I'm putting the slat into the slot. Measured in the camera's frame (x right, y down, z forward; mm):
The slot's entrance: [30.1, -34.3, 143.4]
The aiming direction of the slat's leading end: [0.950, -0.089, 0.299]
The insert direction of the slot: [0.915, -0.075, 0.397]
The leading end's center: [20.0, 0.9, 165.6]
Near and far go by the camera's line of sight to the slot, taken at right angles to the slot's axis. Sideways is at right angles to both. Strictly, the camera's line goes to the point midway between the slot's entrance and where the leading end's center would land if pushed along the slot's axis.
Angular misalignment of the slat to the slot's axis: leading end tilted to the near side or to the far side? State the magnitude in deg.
Near side, 6 degrees

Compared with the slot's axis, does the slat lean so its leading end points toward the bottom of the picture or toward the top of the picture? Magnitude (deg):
Up, 1 degree

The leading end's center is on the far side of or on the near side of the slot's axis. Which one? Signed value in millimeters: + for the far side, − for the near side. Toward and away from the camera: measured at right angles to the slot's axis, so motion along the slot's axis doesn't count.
21.6

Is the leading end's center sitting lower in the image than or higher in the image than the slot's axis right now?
Lower
